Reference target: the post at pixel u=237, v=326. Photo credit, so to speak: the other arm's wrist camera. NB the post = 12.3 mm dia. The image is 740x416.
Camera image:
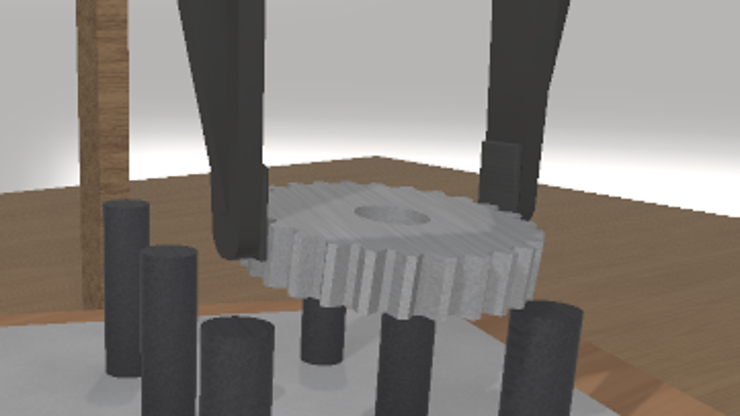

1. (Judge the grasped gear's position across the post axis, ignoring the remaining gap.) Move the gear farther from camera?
No

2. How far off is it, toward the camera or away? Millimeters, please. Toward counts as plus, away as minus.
-21.9 mm

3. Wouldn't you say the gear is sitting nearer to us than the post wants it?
No

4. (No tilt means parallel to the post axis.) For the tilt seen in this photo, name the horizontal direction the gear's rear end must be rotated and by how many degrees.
Left, 4°

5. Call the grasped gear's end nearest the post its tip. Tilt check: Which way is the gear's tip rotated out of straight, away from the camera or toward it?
The tip is rotated 3° away from the camera.

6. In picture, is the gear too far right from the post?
Yes
